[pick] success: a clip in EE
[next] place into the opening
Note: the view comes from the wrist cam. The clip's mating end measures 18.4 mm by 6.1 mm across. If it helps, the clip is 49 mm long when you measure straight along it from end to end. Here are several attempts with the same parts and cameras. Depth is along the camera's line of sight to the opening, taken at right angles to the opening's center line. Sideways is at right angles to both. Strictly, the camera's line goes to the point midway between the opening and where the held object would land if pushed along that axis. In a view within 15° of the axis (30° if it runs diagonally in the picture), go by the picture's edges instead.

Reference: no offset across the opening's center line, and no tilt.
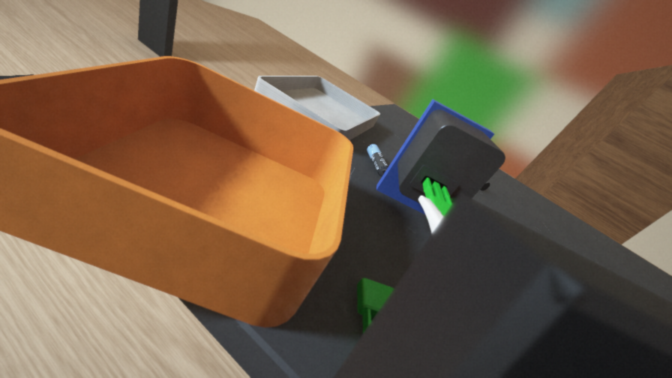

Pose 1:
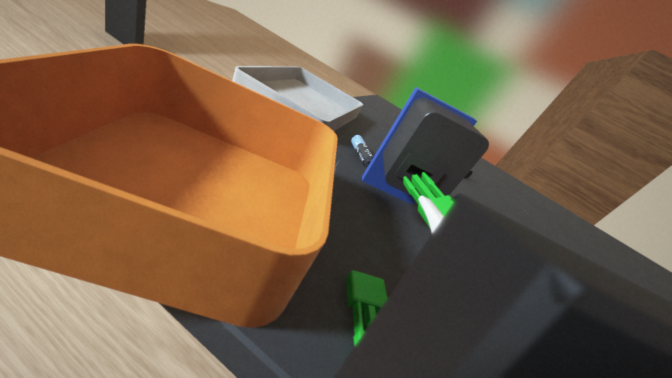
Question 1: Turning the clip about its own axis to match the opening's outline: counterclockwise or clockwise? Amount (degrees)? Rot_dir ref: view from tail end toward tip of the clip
32° clockwise
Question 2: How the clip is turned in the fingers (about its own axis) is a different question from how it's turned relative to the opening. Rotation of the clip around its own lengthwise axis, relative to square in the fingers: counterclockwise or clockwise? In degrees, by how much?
32° counterclockwise
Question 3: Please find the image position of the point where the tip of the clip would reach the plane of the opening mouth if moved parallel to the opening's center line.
(412, 174)

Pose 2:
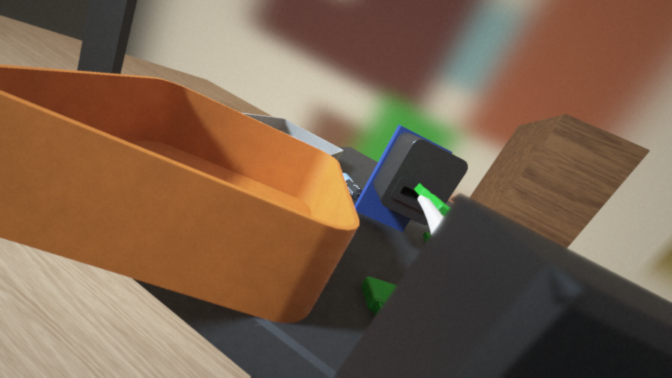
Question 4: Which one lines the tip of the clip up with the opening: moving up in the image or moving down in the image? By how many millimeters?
7.7 mm down
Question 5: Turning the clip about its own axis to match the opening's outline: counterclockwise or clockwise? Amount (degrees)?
13° counterclockwise
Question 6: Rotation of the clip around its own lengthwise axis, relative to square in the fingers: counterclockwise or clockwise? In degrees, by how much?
12° clockwise
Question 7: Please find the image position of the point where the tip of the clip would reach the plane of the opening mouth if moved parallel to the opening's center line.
(417, 185)

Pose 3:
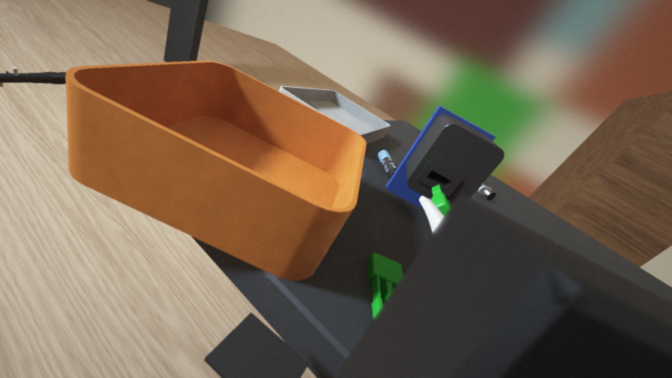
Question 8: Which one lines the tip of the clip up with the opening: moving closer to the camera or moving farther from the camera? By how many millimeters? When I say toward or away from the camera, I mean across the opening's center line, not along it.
2.9 mm closer
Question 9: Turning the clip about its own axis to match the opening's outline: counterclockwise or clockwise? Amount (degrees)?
29° counterclockwise
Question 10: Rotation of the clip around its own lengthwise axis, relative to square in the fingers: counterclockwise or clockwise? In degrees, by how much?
30° clockwise
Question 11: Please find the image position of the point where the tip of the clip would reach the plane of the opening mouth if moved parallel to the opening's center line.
(436, 183)

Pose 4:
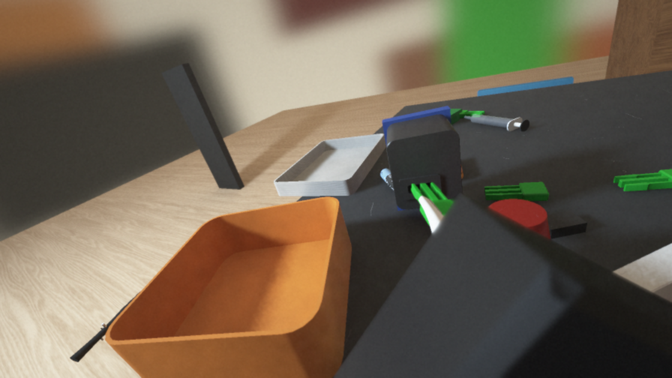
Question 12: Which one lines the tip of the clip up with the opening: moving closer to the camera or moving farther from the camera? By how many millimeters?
6.9 mm farther
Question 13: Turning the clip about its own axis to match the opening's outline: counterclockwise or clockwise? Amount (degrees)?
12° counterclockwise
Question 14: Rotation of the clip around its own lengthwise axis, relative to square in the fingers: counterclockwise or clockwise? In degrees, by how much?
29° counterclockwise
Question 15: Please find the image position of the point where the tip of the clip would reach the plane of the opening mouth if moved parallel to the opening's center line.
(420, 180)

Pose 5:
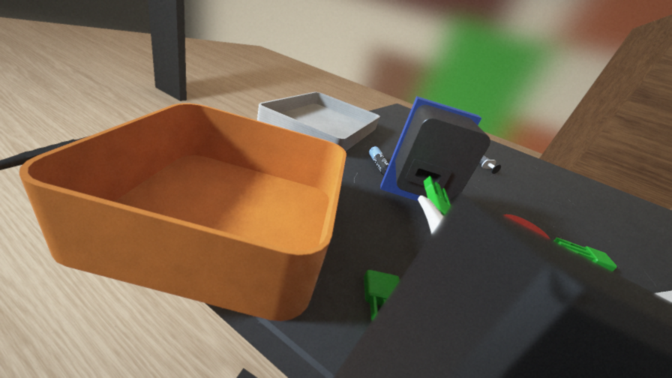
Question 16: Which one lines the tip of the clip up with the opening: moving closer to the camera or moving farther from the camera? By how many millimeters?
1.8 mm closer
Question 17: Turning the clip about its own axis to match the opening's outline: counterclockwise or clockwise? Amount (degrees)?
24° counterclockwise
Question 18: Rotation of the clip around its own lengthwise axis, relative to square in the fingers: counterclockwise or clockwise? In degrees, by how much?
14° clockwise
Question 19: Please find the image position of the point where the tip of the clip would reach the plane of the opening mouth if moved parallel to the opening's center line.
(431, 176)

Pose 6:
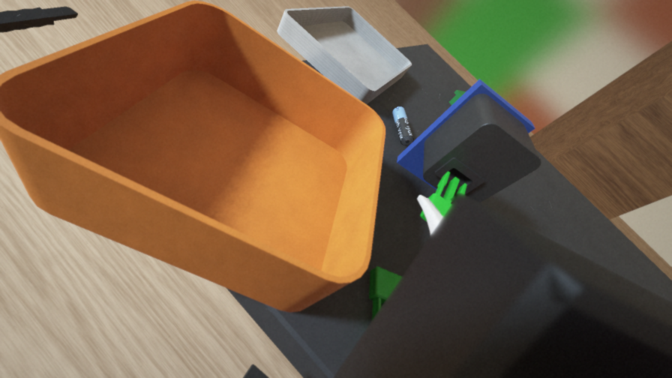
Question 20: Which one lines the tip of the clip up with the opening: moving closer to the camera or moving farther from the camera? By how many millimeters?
3.5 mm farther
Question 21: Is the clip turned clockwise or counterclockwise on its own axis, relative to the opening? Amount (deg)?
9° counterclockwise
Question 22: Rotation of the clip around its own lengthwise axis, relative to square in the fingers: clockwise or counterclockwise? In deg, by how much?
0°
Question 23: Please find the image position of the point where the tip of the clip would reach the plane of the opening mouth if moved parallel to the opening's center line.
(454, 174)

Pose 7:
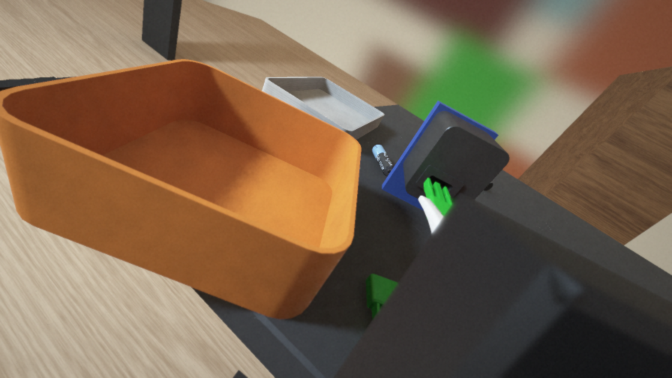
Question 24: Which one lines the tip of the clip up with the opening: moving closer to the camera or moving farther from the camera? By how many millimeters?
4.0 mm farther
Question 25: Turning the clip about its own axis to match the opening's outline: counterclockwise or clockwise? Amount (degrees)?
0°
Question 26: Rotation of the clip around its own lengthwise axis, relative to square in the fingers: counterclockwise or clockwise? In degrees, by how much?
0°
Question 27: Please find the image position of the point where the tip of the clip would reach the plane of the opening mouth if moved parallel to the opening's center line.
(433, 181)
